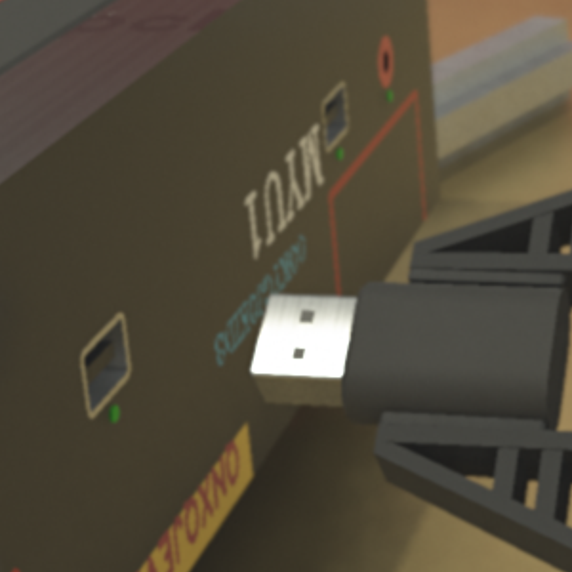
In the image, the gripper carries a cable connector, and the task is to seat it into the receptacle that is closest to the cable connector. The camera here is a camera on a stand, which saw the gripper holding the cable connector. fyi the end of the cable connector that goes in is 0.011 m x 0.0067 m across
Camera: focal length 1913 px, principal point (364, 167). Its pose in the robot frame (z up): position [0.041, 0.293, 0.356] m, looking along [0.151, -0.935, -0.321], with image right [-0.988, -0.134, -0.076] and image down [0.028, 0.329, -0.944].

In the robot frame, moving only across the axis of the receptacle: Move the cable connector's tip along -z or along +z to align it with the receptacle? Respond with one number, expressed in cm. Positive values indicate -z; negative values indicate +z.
+0.13

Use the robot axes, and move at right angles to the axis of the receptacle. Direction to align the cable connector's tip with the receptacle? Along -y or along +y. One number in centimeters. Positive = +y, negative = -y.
+0.37

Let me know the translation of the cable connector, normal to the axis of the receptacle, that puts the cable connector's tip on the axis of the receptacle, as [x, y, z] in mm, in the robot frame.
[0.5, 3.7, -1.3]

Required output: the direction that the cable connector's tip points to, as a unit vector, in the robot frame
[0.99, -0.14, 0.00]

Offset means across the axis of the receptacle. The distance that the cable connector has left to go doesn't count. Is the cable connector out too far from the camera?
Yes

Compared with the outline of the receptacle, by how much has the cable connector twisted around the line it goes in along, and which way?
Anticlockwise, 35°.

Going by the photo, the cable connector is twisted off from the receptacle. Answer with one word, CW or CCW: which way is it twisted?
CCW

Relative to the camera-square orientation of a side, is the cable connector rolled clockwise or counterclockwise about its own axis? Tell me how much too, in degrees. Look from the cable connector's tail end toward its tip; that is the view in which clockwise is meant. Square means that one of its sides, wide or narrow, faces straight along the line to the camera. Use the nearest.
30° clockwise
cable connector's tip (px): (266, 348)
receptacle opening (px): (106, 364)
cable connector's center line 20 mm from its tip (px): (434, 355)
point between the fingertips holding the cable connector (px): (400, 359)
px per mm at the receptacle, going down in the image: 8.6
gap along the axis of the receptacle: 1.88 cm
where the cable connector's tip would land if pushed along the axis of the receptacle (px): (117, 341)
